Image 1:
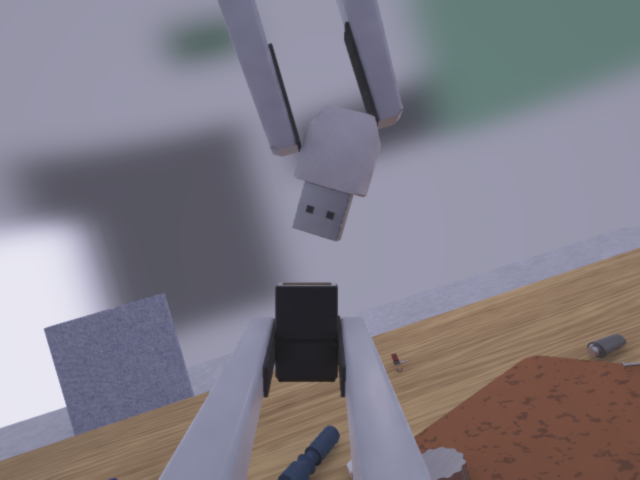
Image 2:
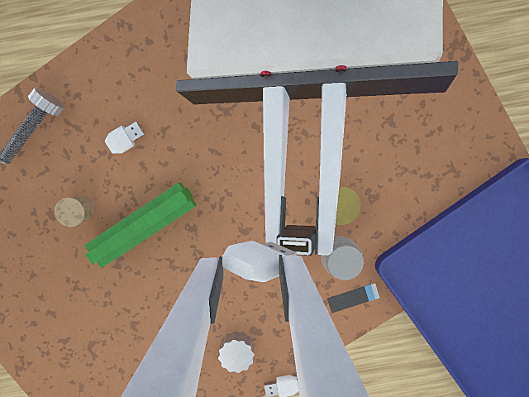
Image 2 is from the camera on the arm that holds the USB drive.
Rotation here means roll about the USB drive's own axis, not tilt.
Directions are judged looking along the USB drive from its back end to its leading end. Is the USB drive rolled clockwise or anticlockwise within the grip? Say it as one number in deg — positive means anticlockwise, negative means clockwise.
-18.6
